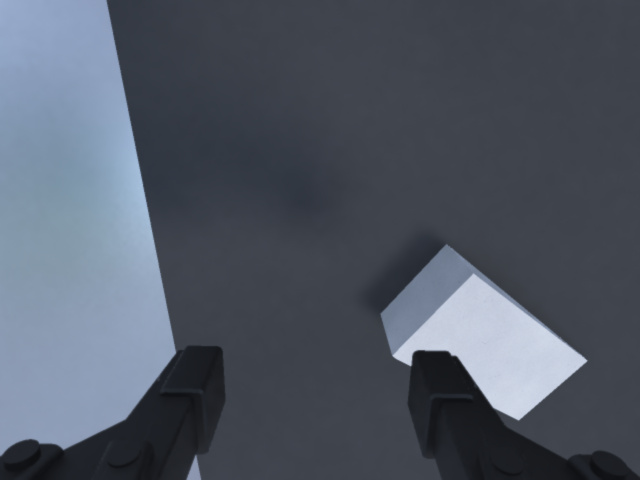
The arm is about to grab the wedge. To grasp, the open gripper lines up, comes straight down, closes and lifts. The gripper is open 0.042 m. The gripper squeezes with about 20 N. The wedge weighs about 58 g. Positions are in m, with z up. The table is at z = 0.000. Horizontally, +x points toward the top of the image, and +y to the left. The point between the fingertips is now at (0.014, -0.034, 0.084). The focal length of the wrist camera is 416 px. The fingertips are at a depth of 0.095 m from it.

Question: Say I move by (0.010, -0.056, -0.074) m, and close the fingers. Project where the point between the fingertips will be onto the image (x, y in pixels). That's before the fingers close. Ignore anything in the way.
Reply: (463, 238)

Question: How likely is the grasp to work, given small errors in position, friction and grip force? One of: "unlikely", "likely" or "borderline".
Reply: unlikely

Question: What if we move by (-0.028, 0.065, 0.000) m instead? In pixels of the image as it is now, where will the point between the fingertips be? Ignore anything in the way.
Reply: (53, 471)

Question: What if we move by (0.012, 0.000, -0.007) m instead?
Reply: (317, 314)

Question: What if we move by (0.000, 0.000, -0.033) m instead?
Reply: (318, 309)
